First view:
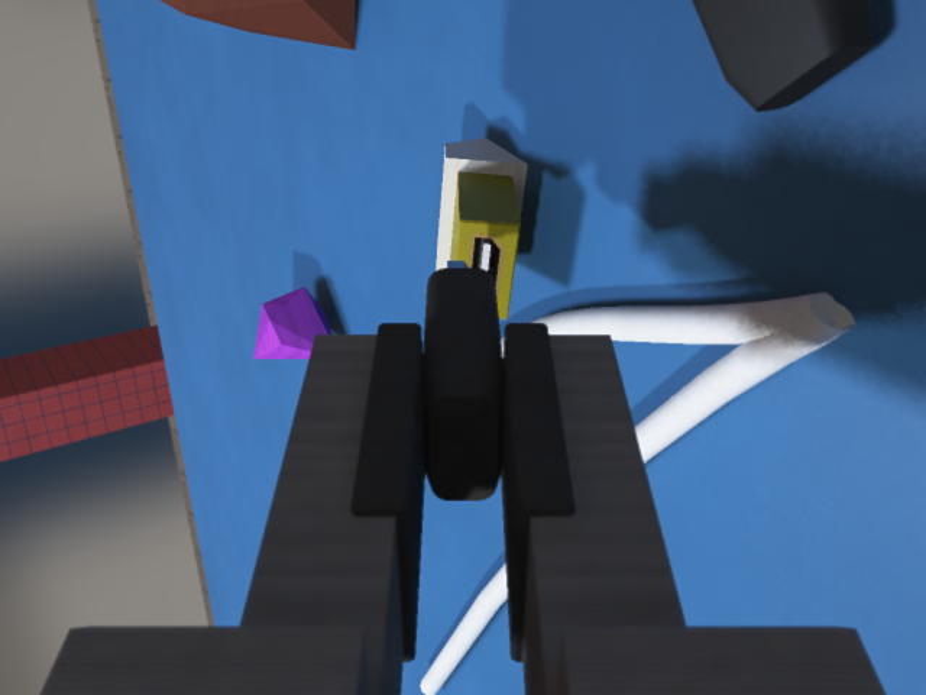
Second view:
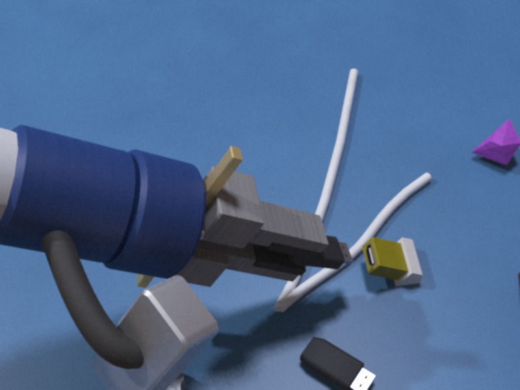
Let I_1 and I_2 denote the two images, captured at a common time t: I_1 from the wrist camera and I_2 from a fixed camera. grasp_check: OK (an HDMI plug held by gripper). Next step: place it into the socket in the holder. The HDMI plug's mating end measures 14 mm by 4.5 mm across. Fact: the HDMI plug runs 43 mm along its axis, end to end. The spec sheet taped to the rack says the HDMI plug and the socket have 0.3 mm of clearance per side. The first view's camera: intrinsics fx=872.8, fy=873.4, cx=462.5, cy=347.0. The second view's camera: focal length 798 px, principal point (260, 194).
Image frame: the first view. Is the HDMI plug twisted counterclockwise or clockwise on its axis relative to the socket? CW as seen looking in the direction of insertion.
Counterclockwise

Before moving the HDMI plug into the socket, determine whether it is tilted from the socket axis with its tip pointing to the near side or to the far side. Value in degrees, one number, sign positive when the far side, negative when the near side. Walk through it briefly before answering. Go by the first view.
Tip at (460, 299)
30 mm back along its center line: (462, 394)
If it were straight, that would be at (464, 410)
The difference has a component of 15.4 px to the near side
At about 5.83 px/mm, that's 15.4 / 5.83 = 2.6 mm
Its rear end leans asin(2.6 / 30) = 5° that way, so its tip points to the far side
=> 5

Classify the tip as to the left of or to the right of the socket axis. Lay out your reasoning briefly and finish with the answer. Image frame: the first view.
Tip at (460, 299), socket at (484, 272)
Gap along the axis ≈ 22.9 mm
Pushed straight in, it lands at (458, 237)
Its miss has a component of 23.6 px left
Scale that way ≈ 5.25 px/mm
Offset = 23.6 / 5.25 = 4.5 mm
=> Left

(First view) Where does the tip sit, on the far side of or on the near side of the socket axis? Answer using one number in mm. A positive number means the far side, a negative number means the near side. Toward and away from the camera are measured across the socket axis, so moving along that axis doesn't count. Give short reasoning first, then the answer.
The first view: tip at (460, 299), socket at (484, 272)
The second view: tip at (348, 254), socket at (370, 255)
Let g be the gap along the axis, d the offset away from the first view's camera, and s the offset to the right in the first view
s ≈ -4.5 mm
In the first view it looks 4.2 mm out along the axis: 0.48 g + 0.88 d + 0.02 s = 4.2
In the second view it looks 13.0 mm out along the axis: 0.8 g + 0.43 d + 0.42 s = 13.0
Solving: g = 22.6 mm, d = -7.5 mm
=> -7.5
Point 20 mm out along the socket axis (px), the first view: (488, 327)
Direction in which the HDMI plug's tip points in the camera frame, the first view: [-0.01, -0.48, 0.88]
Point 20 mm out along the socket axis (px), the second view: (344, 250)
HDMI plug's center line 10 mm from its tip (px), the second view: (335, 252)
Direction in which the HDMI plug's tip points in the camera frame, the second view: [0.83, 0.14, 0.53]
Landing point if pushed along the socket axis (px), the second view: (377, 260)

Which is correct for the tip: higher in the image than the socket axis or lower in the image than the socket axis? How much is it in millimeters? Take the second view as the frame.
2.2 mm lower
